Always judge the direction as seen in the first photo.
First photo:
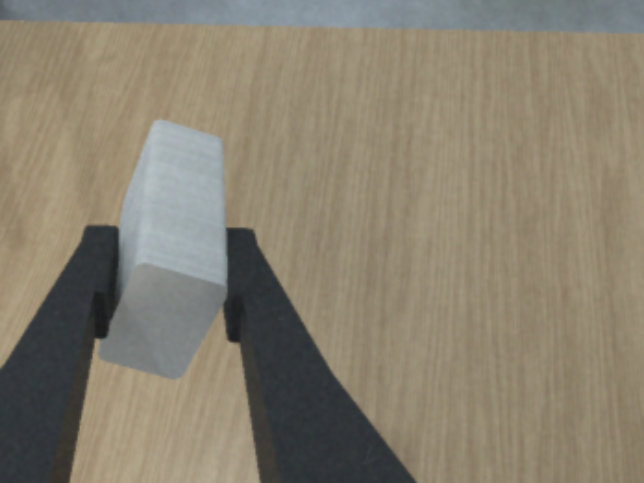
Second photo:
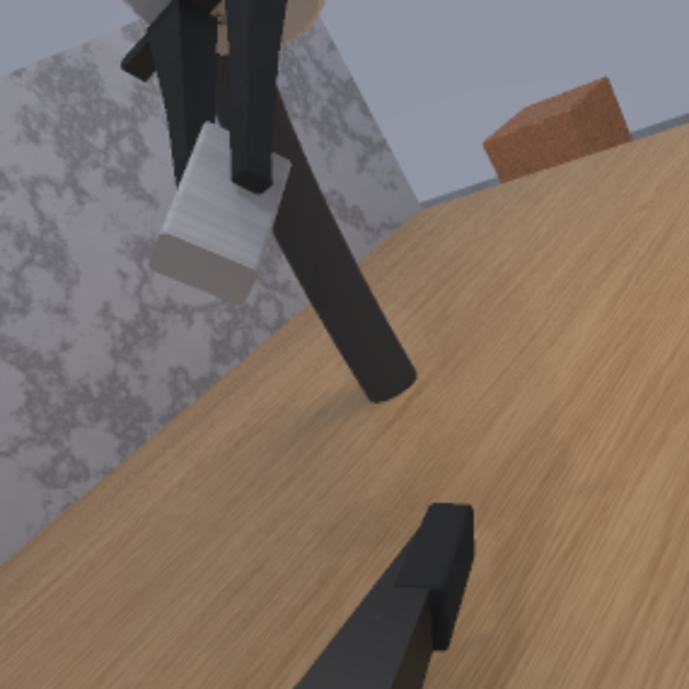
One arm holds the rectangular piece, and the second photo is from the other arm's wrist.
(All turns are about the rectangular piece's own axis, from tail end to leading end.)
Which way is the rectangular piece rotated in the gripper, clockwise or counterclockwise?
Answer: clockwise
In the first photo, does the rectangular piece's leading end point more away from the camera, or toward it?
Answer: away
